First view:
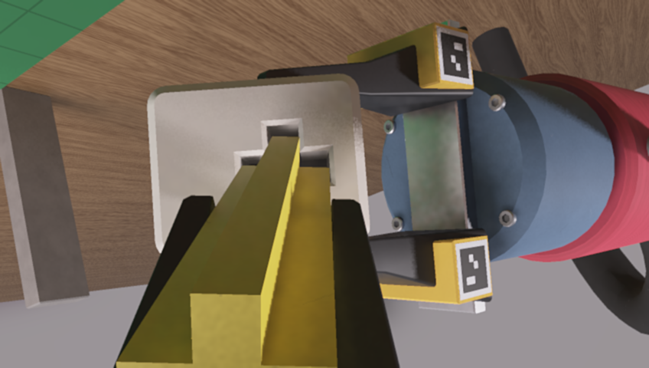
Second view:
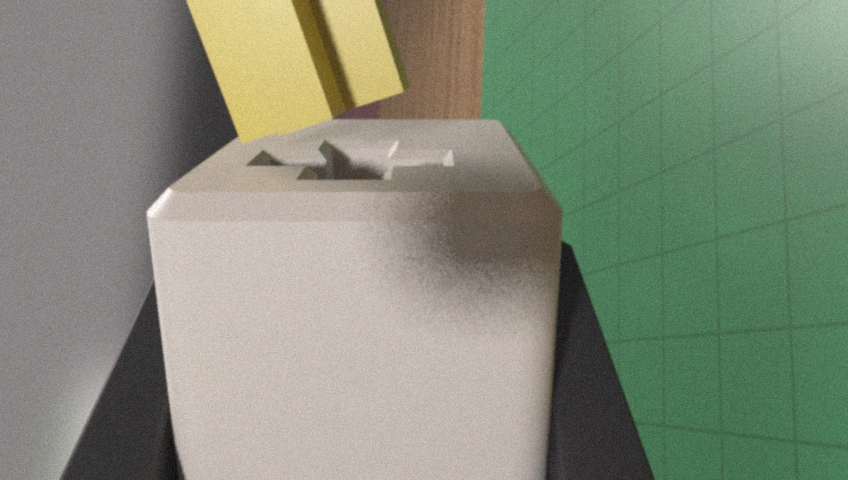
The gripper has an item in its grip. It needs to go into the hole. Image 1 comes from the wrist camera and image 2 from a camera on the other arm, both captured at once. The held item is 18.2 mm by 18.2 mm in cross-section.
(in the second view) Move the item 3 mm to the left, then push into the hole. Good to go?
Not yet. That move goes the wrong way. Tilt the item's tail end 17 degrees to the right and 5 degrees nearer to the camera, pivoting on its leading end. Turn it 6 degrees anticlockwise, as seen from its tail end. Move the item 3 mm to the right. Then slide it straight in.
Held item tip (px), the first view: x=285, y=179
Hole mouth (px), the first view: x=284, y=168
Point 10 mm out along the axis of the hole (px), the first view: x=282, y=164
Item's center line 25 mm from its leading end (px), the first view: x=275, y=216
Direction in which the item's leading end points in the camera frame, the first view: [0.00, -0.25, 0.97]
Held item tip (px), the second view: x=327, y=114
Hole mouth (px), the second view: x=353, y=157
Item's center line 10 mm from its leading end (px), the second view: x=294, y=22
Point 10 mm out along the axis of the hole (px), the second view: x=350, y=63
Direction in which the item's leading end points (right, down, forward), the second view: [0.31, 0.92, 0.25]
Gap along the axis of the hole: 5 mm
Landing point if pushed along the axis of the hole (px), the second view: x=328, y=157
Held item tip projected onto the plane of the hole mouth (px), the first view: x=286, y=181
